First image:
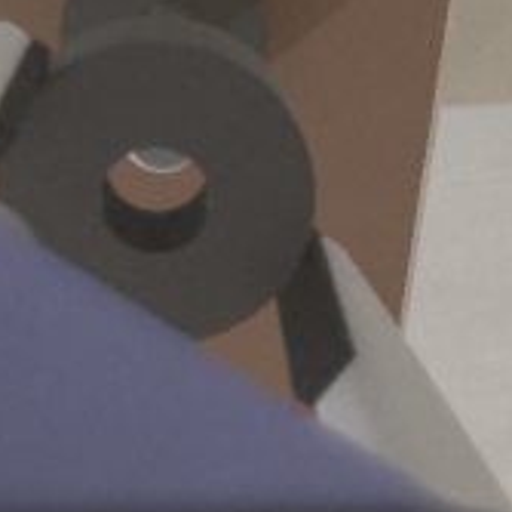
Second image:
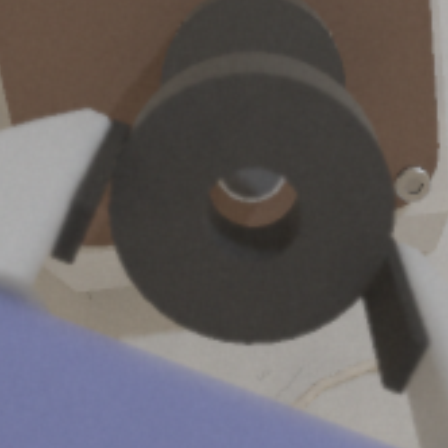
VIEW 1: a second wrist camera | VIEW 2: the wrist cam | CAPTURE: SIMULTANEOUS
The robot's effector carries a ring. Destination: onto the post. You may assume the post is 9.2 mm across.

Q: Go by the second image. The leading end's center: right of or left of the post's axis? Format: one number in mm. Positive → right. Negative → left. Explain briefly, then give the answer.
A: Leading end at [253, 183], post at [250, 168]
Gap along the axis ≈ 8.2 mm
Pushed straight on, it lands at [253, 164]
Its miss has a component of 2.7 px right
Scale that way ≈ 7.97 px/mm
Offset = 2.7 / 7.97 = 0.3 mm
Answer: +0.3
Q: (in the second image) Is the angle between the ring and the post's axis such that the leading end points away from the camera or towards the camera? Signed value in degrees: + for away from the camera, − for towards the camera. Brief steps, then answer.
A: If it were straight, the ring would be seen about 17° from end-on
It's seen about 17° from end-on
Its tail end leans 17 - 17 = 0°
Answer: 0
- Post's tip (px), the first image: [162, 135]
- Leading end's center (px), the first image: [157, 163]
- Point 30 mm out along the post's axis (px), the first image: [159, 237]
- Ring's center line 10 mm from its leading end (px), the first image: [155, 196]
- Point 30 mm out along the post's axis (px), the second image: [248, 254]
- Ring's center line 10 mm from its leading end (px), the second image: [252, 211]
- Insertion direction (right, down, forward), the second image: [-0.04, -0.39, 0.92]
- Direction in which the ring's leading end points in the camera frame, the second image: [-0.04, -0.40, 0.92]
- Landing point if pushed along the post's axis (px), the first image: [158, 139]
